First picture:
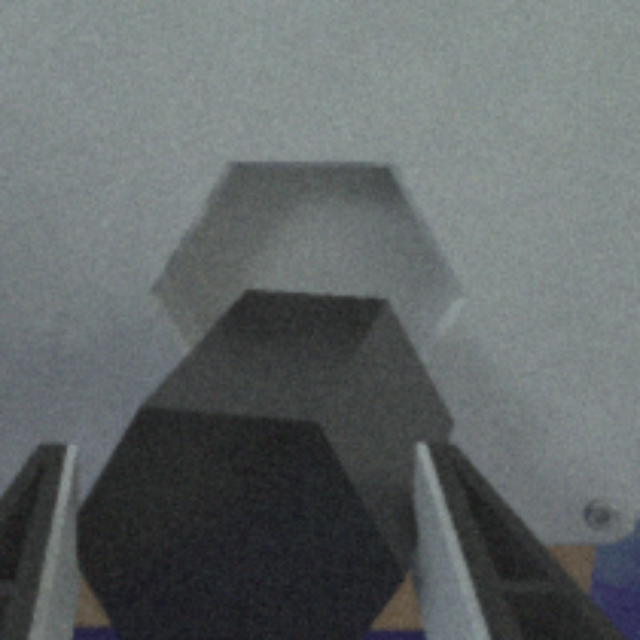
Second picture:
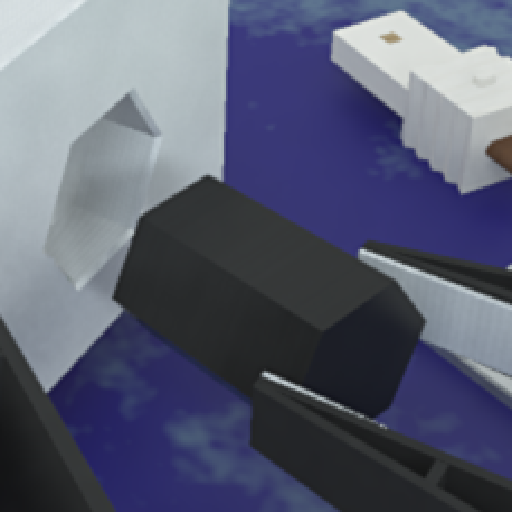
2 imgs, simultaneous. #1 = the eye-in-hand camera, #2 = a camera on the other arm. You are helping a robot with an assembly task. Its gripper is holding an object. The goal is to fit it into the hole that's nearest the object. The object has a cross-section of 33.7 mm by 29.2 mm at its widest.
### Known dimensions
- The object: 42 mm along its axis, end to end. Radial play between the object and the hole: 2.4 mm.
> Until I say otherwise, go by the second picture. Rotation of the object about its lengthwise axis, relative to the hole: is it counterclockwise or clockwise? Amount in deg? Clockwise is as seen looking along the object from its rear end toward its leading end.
1° counterclockwise
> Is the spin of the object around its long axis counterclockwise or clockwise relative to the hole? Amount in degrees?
1° counterclockwise
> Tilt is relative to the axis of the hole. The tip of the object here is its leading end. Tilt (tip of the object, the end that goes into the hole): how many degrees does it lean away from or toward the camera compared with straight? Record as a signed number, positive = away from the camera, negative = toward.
13°
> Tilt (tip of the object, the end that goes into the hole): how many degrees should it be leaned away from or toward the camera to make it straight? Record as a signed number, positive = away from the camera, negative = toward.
-13°
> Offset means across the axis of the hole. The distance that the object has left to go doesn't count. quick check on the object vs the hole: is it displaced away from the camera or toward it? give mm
away from the camera, 6.2 mm
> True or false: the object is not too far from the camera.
False
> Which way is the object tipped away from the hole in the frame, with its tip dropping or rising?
rising
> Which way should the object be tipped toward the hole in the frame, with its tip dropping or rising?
dropping
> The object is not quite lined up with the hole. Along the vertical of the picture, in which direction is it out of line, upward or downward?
Downward
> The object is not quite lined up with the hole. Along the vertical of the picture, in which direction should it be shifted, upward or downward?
Upward
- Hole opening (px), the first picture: [307, 297]
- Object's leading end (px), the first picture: [314, 409]
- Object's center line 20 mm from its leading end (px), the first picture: [278, 472]
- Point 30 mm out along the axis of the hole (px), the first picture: [325, 389]
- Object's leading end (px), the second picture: [179, 255]
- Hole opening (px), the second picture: [105, 191]
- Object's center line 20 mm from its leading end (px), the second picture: [259, 307]
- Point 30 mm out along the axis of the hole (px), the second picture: [248, 247]
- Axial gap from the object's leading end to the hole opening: 16.0 mm
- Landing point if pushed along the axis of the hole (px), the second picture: [106, 225]
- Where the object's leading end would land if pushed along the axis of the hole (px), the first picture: [305, 359]
